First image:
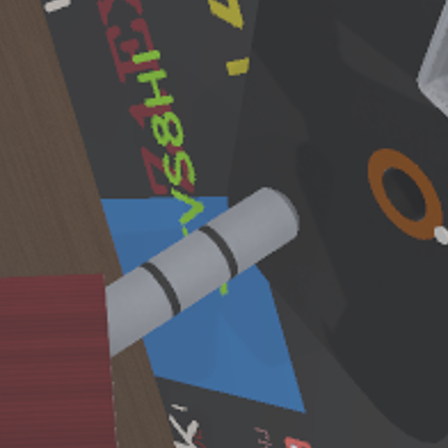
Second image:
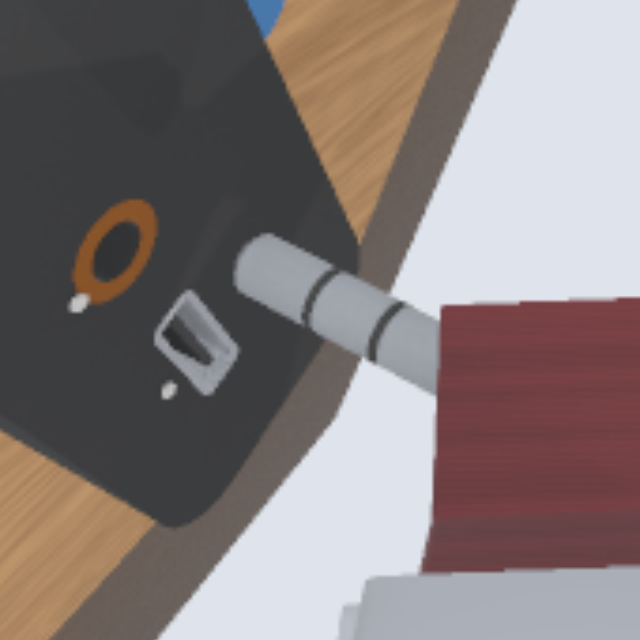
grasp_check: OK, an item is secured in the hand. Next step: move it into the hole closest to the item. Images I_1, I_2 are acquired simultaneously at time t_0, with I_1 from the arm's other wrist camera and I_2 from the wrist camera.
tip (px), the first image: (284, 208)
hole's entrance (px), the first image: (404, 194)
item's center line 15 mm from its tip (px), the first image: (173, 280)
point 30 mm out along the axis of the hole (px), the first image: (178, 329)
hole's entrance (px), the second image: (116, 251)
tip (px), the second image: (249, 259)
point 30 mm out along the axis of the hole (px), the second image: (371, 382)
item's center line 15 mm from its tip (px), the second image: (374, 325)
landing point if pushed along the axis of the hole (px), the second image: (151, 210)
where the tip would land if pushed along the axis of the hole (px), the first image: (371, 157)

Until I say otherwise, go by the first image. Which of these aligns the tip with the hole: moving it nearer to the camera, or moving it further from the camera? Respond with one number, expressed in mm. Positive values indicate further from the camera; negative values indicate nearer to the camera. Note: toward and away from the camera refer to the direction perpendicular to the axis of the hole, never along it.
-1.5

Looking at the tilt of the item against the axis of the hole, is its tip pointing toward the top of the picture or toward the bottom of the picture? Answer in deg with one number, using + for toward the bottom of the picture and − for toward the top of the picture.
-2.2

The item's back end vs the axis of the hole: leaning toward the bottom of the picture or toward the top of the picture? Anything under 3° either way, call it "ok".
ok

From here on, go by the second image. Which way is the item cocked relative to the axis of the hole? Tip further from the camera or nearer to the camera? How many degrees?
2.1° further
